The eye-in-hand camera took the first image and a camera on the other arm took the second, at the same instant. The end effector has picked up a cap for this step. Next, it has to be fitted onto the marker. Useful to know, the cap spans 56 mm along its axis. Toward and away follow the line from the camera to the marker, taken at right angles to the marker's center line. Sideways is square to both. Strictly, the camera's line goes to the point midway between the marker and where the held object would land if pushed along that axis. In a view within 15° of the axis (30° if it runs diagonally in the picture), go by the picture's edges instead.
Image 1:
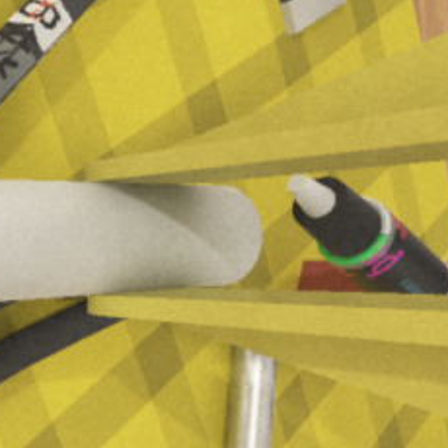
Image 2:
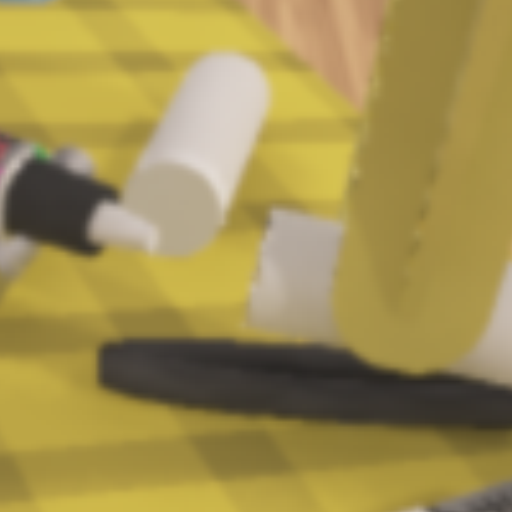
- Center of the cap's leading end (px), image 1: (220, 235)
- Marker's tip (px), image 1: (296, 183)
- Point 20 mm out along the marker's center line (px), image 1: (232, 127)
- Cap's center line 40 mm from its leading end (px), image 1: (30, 239)
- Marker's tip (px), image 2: (152, 240)
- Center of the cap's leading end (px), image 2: (257, 266)
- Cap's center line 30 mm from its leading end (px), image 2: (473, 315)
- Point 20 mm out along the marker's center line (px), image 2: (288, 289)
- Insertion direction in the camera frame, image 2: [-0.90, -0.25, 0.35]
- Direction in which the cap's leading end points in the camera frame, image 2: [-0.97, -0.23, -0.06]
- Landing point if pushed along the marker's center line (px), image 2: (197, 245)
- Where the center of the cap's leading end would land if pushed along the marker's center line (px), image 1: (250, 257)
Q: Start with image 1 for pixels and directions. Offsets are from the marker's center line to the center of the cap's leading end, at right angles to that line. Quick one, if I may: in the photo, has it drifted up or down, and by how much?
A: Down, 14.0 mm
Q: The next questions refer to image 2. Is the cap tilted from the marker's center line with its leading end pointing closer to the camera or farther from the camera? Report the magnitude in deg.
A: Closer, 23°
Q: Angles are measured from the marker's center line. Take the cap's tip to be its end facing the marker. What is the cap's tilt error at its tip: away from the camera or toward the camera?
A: The tip is off by 23° toward the camera.
